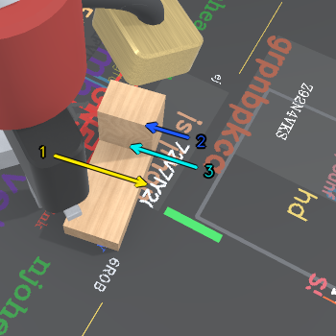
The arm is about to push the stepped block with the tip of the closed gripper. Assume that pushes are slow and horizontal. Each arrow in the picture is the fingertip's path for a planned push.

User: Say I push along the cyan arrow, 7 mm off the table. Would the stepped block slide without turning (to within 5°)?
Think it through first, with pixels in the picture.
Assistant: The push goes from (196, 167) to (132, 146).
In the picture, it goes mostly left.
The center of mass is at (121, 152). Projected to the push's height, it's at (121, 159).
The push's line passes above the center of mass.
Pushing left, above the center of mass, turns it counterclockwise.
Answer: No
